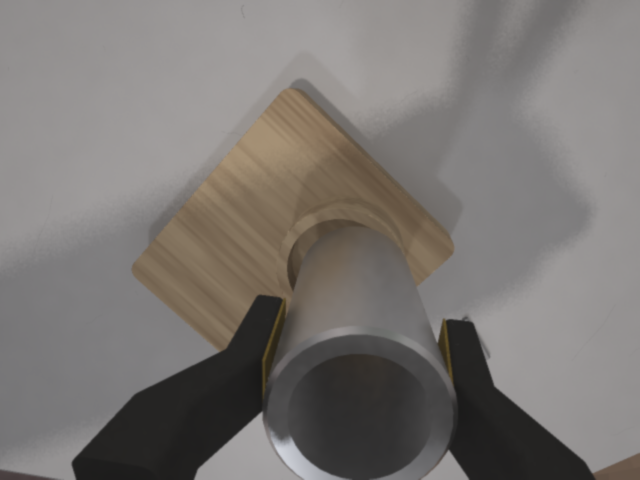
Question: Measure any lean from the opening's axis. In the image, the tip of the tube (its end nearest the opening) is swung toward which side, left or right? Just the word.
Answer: left
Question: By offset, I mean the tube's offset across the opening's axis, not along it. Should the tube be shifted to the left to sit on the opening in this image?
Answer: Yes
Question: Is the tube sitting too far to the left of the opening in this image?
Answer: No
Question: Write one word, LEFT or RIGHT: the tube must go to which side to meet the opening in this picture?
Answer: LEFT
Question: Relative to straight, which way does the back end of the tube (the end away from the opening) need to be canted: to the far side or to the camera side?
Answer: Far side
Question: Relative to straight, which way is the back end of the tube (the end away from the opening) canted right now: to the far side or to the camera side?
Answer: Camera side
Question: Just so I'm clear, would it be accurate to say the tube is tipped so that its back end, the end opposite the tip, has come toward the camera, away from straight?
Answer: Yes
